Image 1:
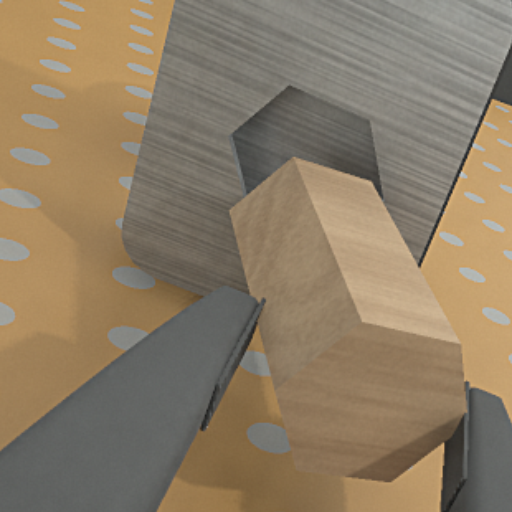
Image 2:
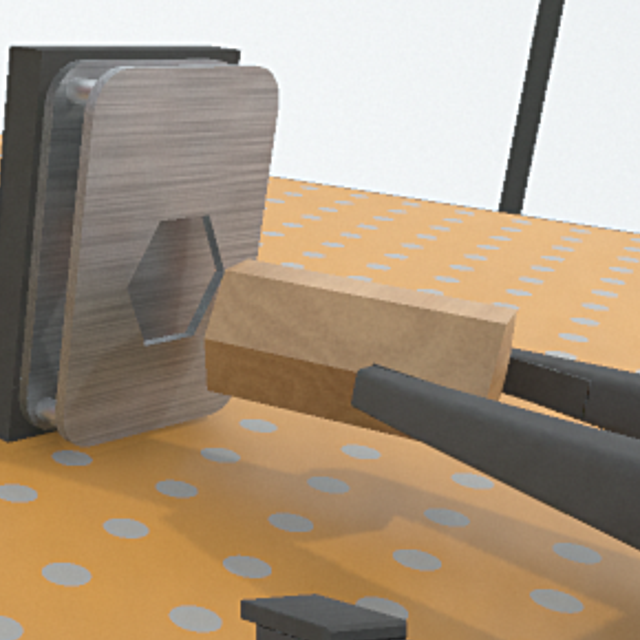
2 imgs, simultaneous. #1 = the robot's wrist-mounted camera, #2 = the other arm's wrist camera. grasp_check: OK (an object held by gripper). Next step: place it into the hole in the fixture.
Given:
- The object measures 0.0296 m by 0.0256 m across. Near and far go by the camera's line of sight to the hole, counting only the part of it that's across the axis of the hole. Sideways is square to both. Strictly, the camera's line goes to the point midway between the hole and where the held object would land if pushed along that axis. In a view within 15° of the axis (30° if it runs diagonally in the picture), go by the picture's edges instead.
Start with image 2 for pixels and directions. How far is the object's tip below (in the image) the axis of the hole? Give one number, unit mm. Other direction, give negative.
5
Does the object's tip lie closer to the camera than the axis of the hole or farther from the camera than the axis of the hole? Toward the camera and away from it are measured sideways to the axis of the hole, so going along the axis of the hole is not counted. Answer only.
farther
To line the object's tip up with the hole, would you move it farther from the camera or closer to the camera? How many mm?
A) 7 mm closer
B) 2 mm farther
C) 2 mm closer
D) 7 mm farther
A
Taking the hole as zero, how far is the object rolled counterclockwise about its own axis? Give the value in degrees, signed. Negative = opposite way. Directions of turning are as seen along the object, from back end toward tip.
-1.6
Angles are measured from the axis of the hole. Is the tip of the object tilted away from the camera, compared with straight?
No
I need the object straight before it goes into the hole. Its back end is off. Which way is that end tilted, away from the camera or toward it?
Away from the camera.
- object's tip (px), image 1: x=309, y=232
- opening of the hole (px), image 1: x=307, y=169
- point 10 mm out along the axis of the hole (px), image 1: x=297, y=184
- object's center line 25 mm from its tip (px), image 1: x=336, y=303
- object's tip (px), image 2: x=227, y=324
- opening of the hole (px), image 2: x=177, y=280
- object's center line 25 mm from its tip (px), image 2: x=348, y=349
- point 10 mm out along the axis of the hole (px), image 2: x=214, y=291
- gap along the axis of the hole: 11 mm
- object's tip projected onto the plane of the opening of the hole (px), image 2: x=187, y=310
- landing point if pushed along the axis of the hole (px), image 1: x=318, y=213
